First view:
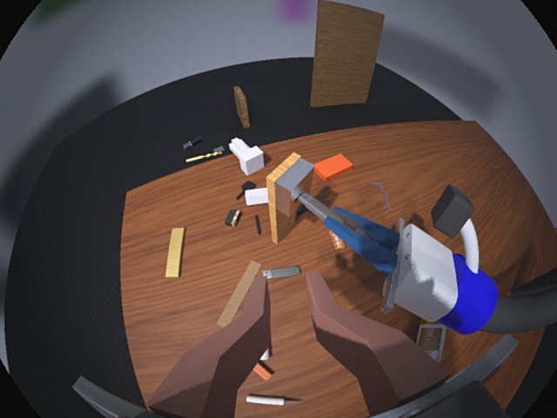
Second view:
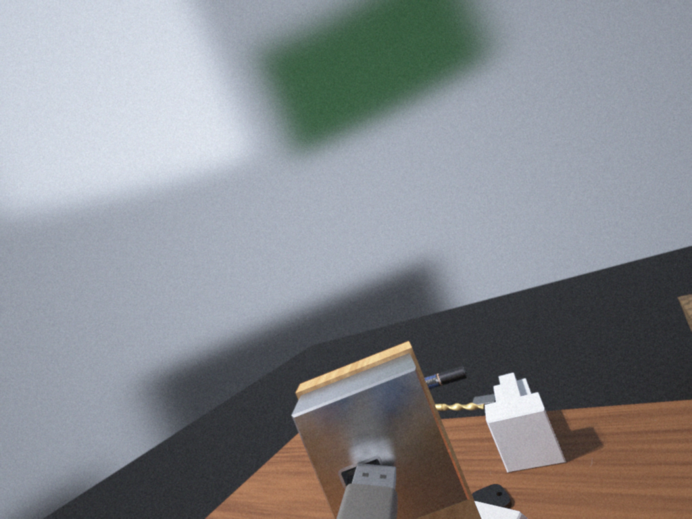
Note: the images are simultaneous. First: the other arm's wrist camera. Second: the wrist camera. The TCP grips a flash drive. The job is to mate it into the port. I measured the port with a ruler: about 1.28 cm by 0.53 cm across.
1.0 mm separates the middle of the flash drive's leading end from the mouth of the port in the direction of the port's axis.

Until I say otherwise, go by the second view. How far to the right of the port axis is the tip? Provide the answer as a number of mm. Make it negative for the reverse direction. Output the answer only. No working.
4.5
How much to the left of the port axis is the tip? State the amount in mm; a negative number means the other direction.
-4.5
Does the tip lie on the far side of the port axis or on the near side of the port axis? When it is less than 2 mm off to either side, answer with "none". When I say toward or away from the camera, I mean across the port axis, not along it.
none
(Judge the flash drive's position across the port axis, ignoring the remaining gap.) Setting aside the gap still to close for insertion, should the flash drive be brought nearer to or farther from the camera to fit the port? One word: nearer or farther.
farther
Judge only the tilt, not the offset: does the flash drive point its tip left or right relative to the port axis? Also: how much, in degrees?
Right, 8.3 degrees
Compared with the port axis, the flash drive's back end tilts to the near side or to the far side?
Far side
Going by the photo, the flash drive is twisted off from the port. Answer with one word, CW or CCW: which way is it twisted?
CW
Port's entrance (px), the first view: (298, 197)
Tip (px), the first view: (301, 195)
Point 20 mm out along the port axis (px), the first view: (314, 207)
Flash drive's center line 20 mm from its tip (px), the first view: (315, 206)
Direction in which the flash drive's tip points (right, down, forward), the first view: [-0.70, -0.58, 0.41]
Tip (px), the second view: (376, 471)
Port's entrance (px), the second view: (362, 473)
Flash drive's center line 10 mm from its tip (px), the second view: (372, 492)
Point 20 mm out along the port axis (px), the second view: (361, 517)
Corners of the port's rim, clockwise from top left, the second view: (340, 472), (377, 458), (384, 473), (346, 487)
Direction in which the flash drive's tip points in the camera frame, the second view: [0.19, -0.05, 0.98]
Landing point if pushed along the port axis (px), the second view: (376, 469)
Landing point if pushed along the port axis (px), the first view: (300, 195)
